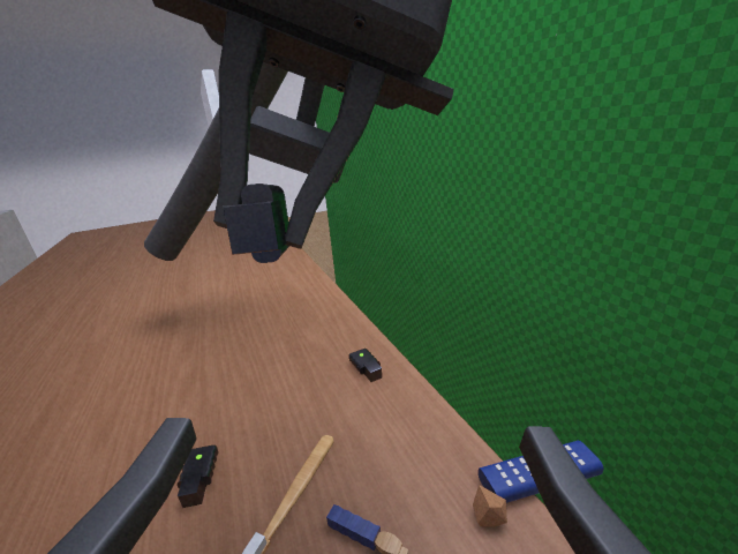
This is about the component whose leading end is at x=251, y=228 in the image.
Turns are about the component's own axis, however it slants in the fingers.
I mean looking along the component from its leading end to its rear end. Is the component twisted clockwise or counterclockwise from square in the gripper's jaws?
Counterclockwise

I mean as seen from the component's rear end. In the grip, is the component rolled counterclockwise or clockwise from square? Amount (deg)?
Clockwise, 23°
